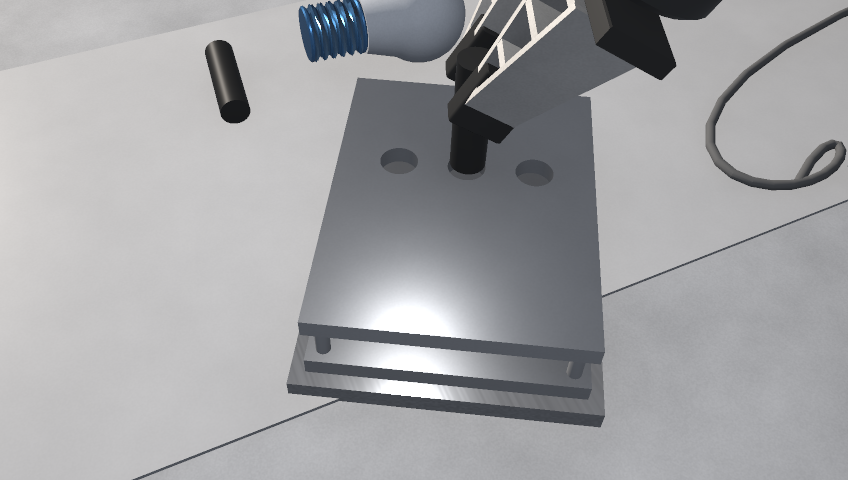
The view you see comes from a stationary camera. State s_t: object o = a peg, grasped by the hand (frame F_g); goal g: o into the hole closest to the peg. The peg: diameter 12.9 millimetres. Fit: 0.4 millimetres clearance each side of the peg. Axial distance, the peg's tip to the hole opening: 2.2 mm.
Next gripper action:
It's lined up and straight, so push it straight in.
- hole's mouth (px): x=466, y=166
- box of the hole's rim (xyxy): [447, 153, 485, 180]
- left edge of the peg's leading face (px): x=449, y=160
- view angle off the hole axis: 46°
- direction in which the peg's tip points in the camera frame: [-0.03, 0.65, 0.76]
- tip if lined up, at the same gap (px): x=467, y=162
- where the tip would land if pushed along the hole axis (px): x=467, y=166
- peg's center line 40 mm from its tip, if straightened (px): x=475, y=71
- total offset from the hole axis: 0 mm
